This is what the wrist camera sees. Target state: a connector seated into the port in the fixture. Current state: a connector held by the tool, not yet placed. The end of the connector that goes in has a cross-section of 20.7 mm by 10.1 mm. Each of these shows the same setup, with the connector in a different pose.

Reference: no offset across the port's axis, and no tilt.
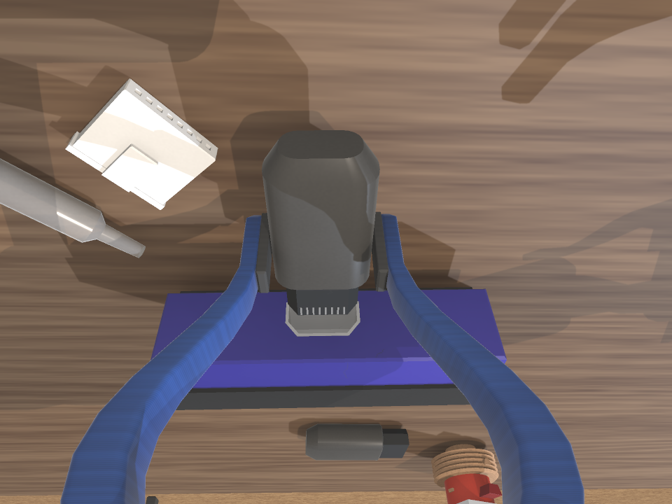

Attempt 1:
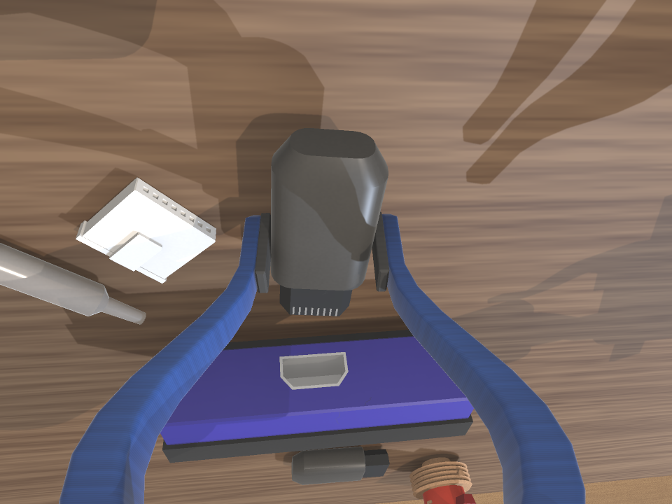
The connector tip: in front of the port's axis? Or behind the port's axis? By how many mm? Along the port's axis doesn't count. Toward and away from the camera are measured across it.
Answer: Behind, 4.3 mm
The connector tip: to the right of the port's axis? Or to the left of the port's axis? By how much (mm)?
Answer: Left, 0.3 mm
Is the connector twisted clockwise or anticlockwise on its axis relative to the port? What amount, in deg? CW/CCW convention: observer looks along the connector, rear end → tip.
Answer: Clockwise, 4.7°
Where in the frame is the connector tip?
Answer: (314, 302)
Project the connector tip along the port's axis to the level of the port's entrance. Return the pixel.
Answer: (313, 359)
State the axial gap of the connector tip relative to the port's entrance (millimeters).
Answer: 34.0 mm

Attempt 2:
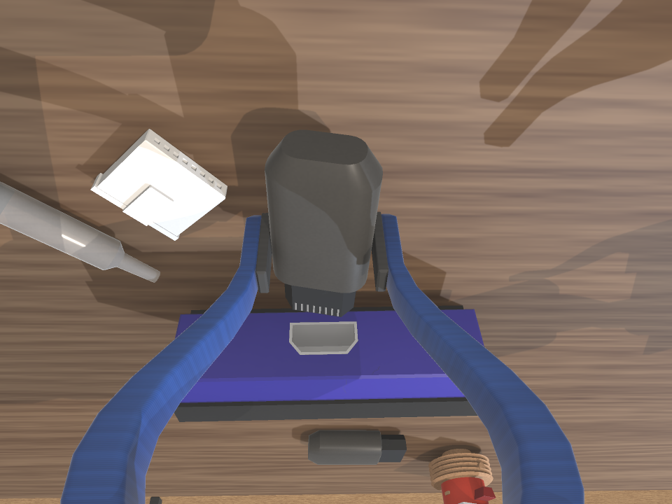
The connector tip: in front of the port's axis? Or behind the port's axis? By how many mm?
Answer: In front, 1.8 mm
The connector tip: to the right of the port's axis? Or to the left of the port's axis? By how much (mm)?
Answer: Left, 0.9 mm
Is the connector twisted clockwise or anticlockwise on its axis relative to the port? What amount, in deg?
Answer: Clockwise, 10.3°
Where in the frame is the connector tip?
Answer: (319, 299)
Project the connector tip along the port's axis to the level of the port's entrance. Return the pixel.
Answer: (321, 342)
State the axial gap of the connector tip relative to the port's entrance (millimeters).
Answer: 24.4 mm

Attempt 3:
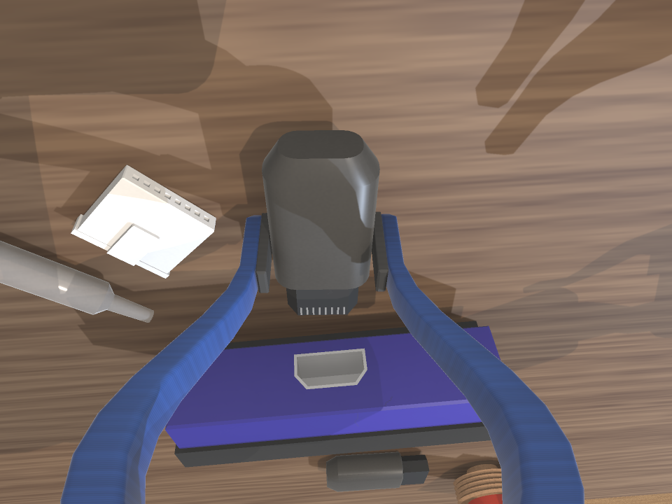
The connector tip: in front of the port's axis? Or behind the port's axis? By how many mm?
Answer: Behind, 9.8 mm
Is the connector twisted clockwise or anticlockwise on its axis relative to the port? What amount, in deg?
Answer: Clockwise, 2.4°
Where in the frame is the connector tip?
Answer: (322, 301)
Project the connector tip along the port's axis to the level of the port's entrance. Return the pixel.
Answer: (327, 342)
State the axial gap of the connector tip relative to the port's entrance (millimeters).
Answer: 22.9 mm

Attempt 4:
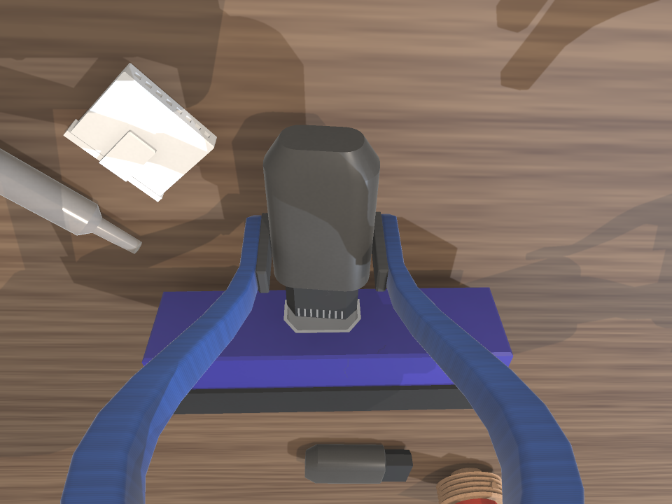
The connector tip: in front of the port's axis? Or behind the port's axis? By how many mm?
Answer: In front, 0.1 mm
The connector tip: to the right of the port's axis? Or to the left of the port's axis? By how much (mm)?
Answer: Left, 0.1 mm
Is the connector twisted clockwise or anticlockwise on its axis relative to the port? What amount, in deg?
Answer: Clockwise, 5.8°
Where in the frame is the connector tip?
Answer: (322, 304)
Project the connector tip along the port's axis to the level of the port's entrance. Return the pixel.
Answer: (322, 315)
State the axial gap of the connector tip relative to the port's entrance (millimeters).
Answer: 5.2 mm

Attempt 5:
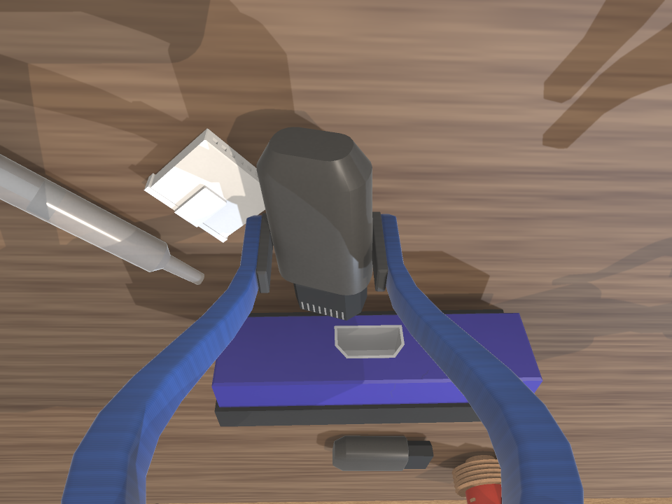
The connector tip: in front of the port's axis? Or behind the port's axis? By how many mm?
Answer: In front, 2.2 mm
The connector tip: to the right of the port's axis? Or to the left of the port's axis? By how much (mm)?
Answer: Left, 13.6 mm
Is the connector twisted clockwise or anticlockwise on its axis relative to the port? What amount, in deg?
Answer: Clockwise, 21.1°
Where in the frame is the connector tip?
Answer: (329, 301)
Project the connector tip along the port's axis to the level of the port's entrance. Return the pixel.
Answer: (328, 344)
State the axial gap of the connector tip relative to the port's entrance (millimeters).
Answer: 23.6 mm

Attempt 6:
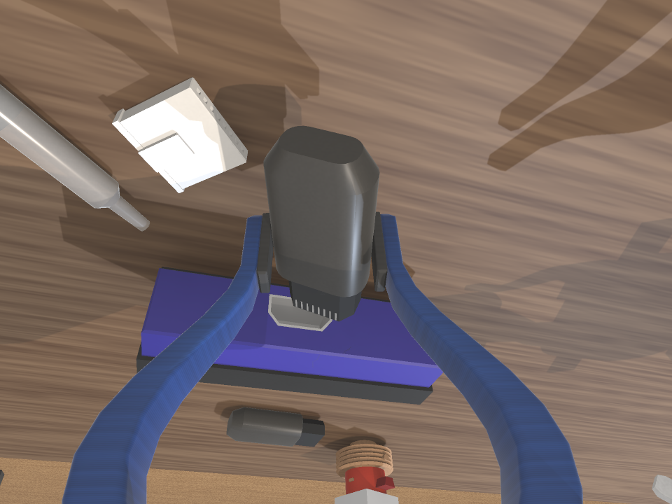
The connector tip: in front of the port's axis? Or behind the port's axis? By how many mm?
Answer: In front, 12.0 mm
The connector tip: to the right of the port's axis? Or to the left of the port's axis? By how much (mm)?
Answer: Right, 5.1 mm
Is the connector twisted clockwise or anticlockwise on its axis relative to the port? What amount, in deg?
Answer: Clockwise, 23.3°
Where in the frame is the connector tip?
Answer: (322, 301)
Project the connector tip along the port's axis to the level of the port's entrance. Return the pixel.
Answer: (302, 345)
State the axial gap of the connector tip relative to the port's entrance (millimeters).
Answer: 26.6 mm

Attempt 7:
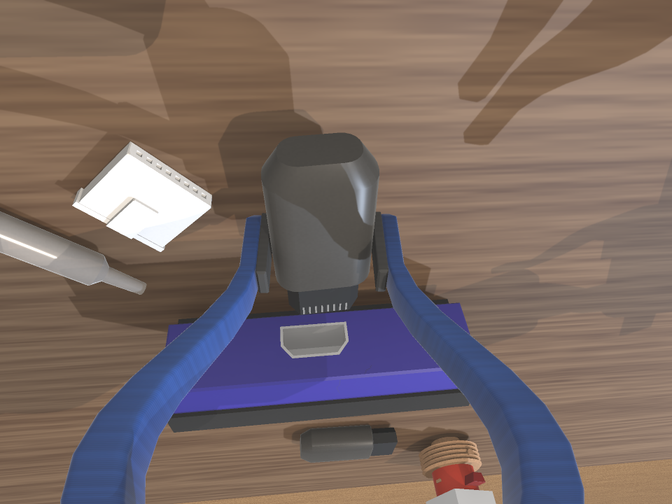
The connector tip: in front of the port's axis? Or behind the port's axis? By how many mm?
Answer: In front, 1.3 mm
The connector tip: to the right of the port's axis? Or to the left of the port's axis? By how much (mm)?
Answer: Right, 3.1 mm
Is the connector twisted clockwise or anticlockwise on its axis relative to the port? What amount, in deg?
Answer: Anticlockwise, 2.1°
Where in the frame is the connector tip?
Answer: (323, 298)
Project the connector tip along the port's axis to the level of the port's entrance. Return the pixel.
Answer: (323, 343)
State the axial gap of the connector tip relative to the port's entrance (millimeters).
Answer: 26.0 mm
